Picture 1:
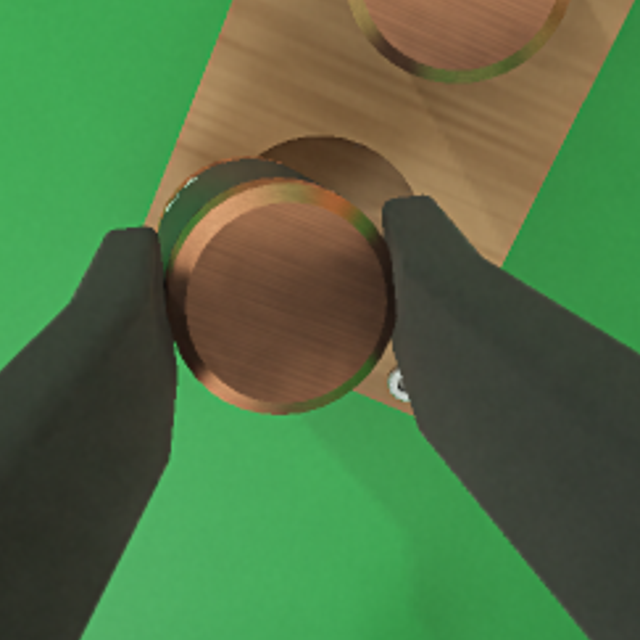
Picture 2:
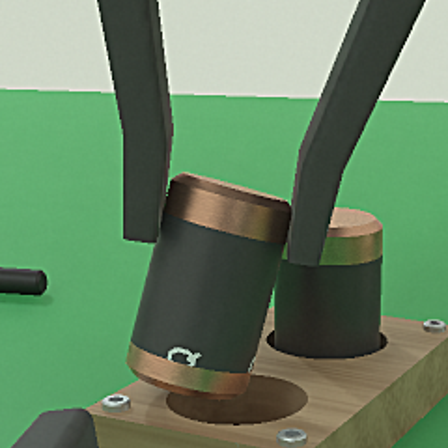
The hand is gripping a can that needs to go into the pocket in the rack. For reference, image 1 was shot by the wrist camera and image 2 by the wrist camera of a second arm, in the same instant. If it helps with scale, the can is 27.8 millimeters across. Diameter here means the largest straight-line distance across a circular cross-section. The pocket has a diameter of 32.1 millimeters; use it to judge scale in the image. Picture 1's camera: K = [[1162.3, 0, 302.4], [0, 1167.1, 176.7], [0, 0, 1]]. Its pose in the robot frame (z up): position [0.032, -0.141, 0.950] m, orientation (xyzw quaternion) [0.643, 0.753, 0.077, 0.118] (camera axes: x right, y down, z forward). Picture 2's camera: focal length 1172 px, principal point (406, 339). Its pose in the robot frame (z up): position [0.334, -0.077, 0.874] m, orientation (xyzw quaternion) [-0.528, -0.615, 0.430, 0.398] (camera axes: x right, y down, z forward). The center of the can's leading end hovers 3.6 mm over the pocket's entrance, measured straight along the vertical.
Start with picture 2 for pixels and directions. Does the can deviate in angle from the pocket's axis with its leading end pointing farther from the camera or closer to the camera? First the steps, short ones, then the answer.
If it were straight, the can would be seen about 70° from end-on
It's seen about 78° from end-on
Its rear end leans 78 - 70 = 8° farther from the camera, so its leading end points closer to the camera
Answer: closer
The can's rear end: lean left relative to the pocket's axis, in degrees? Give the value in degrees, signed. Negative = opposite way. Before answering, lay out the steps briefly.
Leading end at (184, 383)
30 mm back along its center line: (217, 255)
If it were straight, that would be at (181, 254)
The difference has a component of 35.9 px right
At about 4.6 px/mm, that's 35.9 / 4.6 = 7.8 mm
Its rear end leans asin(7.8 / 30) = 15° that way, so its leading end points left
Answer: -15
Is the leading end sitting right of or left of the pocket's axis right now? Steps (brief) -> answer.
Leading end at (184, 383), pocket at (237, 398)
Gap along the axis ≈ 3.6 mm
Pushed straight in, it lands at (185, 397)
Its miss has a component of 52.5 px left
Scale that way ≈ 4.45 px/mm
Offset = 52.5 / 4.45 = 11.8 mm
Answer: left
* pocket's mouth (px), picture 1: (321, 234)
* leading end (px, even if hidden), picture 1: (243, 244)
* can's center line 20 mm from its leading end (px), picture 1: (259, 266)
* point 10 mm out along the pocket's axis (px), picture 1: (316, 256)
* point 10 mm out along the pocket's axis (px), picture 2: (237, 356)
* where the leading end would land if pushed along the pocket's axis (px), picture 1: (246, 237)
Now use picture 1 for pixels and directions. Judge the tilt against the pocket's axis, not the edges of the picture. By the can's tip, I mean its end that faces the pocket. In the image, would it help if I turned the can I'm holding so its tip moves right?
Yes
